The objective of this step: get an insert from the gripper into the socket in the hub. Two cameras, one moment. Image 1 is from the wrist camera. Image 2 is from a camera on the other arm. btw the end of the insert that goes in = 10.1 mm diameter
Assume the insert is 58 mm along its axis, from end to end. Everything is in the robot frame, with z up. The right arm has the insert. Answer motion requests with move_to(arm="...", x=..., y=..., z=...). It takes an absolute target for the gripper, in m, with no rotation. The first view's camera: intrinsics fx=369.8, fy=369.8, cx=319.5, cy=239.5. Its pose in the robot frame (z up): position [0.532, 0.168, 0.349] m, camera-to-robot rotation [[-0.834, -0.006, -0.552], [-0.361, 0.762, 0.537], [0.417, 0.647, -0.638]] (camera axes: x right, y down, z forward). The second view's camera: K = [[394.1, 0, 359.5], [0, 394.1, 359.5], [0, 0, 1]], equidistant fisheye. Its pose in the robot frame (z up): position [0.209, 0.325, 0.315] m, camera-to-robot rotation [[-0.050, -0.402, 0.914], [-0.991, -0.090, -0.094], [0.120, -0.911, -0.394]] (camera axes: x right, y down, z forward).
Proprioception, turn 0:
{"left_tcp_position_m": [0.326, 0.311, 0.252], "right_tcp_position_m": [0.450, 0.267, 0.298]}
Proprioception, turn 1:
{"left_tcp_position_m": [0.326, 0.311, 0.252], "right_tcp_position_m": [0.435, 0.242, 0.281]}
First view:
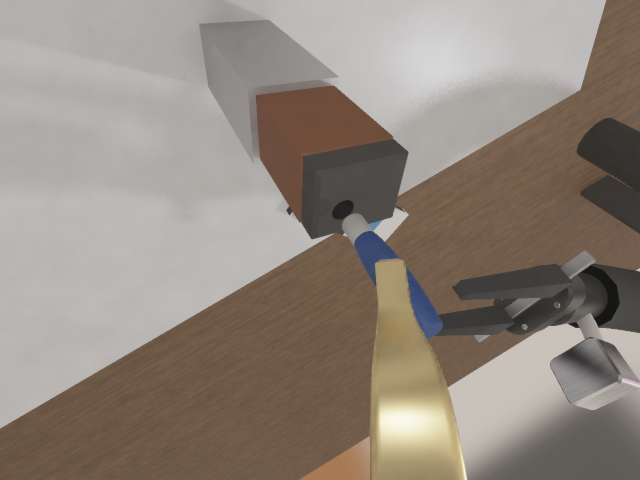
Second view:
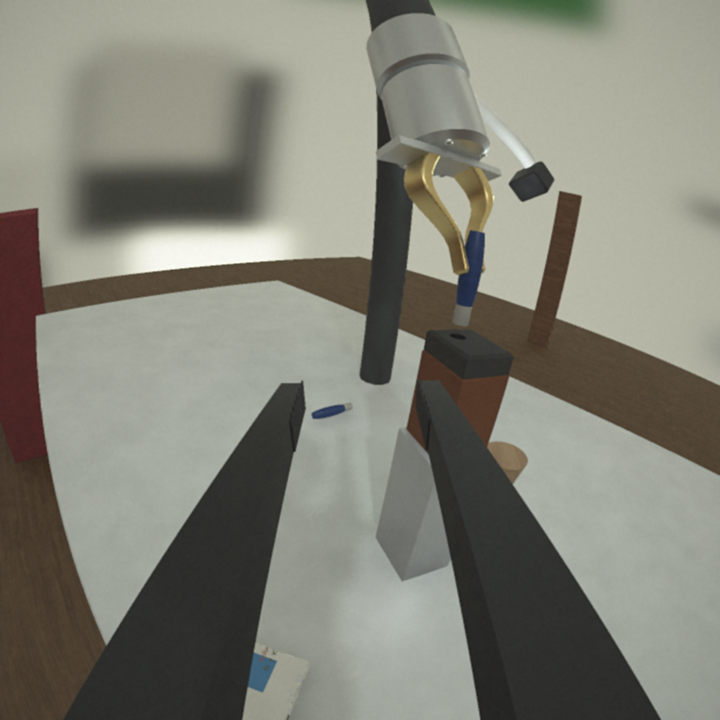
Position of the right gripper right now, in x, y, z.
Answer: [0.435, 0.242, 0.281]
